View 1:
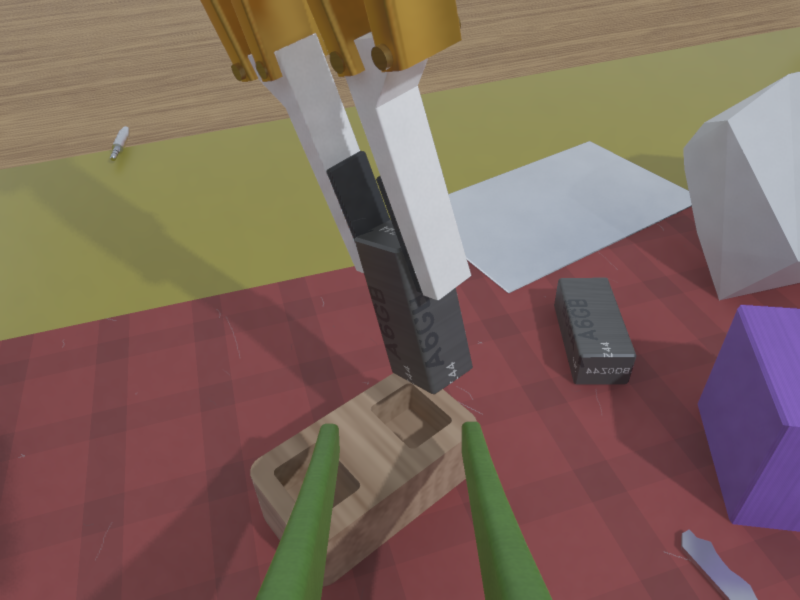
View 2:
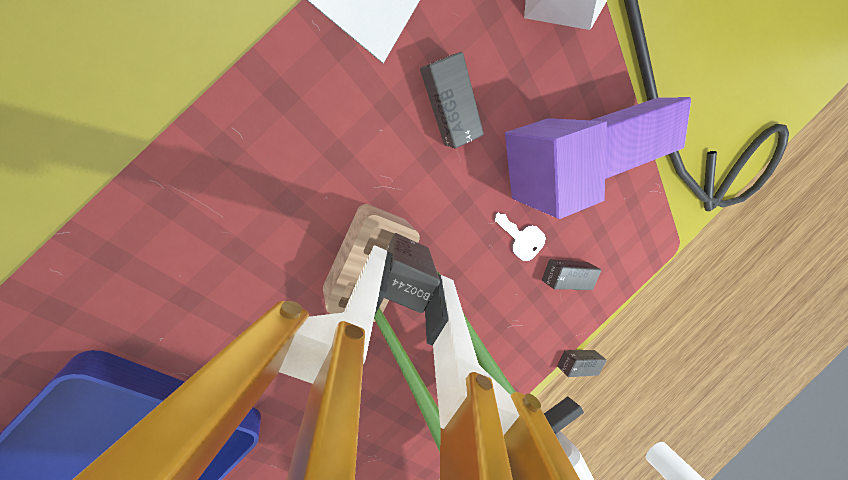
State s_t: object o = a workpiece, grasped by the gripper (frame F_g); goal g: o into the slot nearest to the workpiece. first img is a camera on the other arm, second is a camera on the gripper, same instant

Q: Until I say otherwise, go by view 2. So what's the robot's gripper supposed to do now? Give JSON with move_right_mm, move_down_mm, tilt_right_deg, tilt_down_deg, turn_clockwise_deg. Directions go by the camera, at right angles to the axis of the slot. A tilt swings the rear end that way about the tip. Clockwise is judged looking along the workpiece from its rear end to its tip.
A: {"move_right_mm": -6.2, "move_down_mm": 2.7, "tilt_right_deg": 16, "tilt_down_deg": 8, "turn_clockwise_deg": 0}
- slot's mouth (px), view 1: (410, 414)
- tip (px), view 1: (432, 371)
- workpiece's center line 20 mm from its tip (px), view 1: (417, 314)
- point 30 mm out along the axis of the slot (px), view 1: (408, 347)
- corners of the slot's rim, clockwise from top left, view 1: (368, 408), (409, 381), (454, 420), (412, 450)
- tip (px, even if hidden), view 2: (405, 253)
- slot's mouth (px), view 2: (385, 245)
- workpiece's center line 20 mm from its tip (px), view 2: (406, 266)
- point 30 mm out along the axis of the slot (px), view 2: (400, 268)
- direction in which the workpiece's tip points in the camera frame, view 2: [-0.08, -0.26, 0.96]
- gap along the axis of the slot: 19.7 mm
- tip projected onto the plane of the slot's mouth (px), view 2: (395, 239)
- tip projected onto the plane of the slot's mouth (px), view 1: (432, 413)
